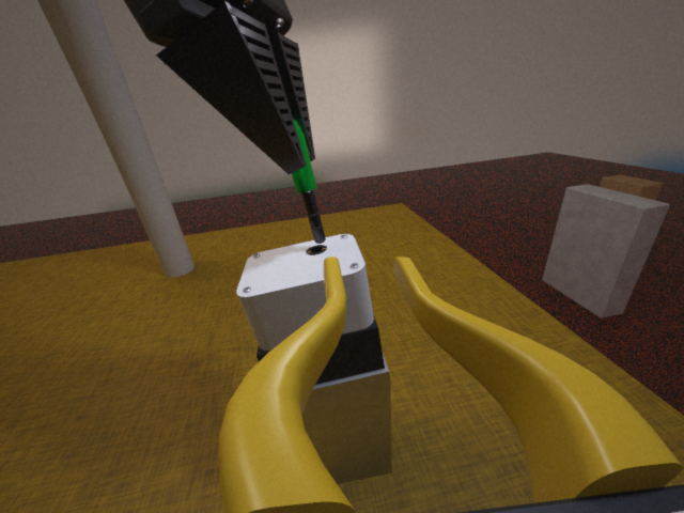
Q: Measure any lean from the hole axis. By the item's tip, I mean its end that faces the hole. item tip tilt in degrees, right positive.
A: 1.6
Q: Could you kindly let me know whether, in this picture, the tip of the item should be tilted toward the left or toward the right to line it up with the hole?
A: The tip should be tilted toward the left.
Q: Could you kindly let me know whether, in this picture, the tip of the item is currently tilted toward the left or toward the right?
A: The tip is tilted toward the right.
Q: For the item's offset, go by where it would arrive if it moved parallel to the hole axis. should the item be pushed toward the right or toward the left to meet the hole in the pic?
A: toward the left
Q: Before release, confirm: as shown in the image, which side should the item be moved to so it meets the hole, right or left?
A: Left
